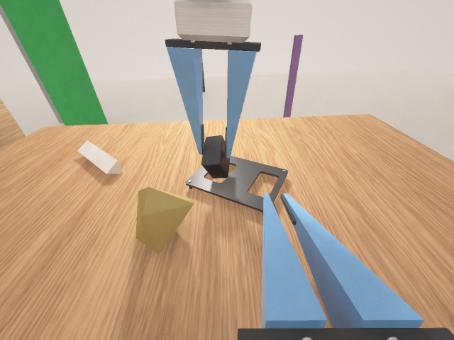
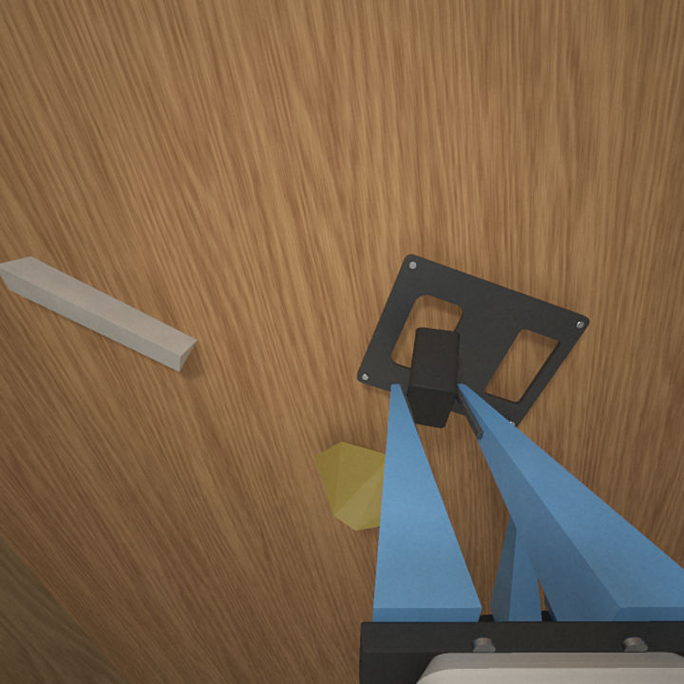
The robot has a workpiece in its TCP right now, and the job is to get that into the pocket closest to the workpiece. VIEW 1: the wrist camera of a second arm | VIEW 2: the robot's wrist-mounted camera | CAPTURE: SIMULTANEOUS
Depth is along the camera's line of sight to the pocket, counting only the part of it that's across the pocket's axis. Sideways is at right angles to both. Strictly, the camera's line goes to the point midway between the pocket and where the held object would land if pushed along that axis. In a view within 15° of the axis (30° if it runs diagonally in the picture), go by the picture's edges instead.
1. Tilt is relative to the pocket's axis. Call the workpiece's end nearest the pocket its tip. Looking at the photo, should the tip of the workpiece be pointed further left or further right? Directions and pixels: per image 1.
It should be pointed further left.
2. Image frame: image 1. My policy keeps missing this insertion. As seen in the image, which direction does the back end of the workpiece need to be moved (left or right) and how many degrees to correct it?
Right, 16 degrees
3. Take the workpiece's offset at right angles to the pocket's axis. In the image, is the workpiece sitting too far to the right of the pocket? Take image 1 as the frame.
Yes
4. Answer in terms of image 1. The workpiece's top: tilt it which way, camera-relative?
Away from the camera.
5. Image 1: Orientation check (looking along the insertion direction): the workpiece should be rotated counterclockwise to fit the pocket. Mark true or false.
False
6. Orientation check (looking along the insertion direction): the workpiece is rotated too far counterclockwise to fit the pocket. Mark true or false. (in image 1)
True
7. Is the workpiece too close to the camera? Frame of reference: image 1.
Yes.
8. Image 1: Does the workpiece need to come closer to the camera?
No.
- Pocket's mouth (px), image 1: (220, 170)
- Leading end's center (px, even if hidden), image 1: (221, 164)
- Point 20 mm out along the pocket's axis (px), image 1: (220, 159)
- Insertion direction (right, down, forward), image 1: [0.03, 0.82, 0.58]
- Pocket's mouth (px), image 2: (426, 336)
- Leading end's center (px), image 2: (433, 351)
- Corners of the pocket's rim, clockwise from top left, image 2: (419, 291), (467, 308), (431, 377), (387, 362)
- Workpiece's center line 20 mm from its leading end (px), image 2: (430, 379)
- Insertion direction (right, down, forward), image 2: [0.06, -0.42, 0.91]
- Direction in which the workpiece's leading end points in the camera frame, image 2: [0.23, -0.78, 0.58]
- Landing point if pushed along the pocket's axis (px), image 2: (429, 341)
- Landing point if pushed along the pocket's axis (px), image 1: (221, 172)
